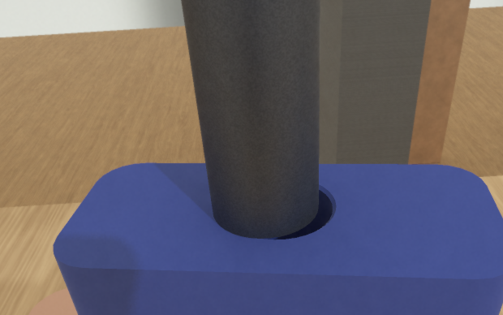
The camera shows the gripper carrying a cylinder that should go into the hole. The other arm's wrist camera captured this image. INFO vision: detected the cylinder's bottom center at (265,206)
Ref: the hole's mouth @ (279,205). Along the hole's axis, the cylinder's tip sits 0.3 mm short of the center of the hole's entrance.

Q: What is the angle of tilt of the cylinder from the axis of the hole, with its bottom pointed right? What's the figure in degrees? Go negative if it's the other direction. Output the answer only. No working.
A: 1
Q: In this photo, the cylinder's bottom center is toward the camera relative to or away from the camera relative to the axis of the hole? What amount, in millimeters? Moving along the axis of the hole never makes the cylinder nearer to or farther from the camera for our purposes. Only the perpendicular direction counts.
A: Toward, 1 mm
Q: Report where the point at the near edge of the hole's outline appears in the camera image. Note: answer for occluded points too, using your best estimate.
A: (281,237)
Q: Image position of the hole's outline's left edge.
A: (225,208)
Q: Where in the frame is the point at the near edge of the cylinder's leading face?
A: (266,238)
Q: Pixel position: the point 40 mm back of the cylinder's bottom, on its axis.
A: (252,21)
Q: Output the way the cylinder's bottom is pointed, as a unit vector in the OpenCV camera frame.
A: [0.06, 0.79, 0.61]
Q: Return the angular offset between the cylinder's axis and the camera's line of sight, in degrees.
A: 57°
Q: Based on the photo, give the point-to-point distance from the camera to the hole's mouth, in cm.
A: 11.4 cm
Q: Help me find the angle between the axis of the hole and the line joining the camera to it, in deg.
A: 57°
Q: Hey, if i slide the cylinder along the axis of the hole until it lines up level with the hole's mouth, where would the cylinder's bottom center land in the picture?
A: (265,207)
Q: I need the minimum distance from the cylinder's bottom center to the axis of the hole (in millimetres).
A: 3 mm
